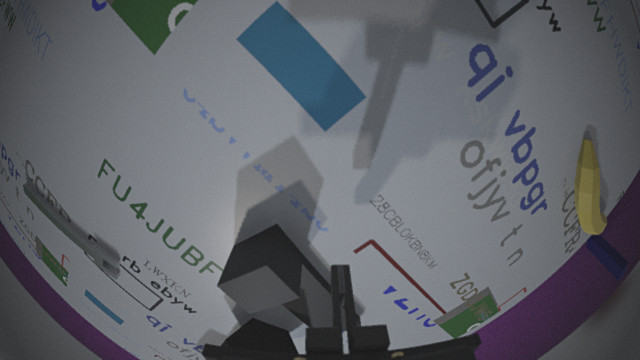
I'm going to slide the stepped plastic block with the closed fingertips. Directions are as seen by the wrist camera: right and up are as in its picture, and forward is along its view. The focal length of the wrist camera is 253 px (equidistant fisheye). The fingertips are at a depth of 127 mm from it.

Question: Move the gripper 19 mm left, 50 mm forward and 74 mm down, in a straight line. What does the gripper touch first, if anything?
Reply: Nothing

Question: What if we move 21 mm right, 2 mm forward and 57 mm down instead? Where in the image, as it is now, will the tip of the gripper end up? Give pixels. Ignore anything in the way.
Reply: (371, 350)
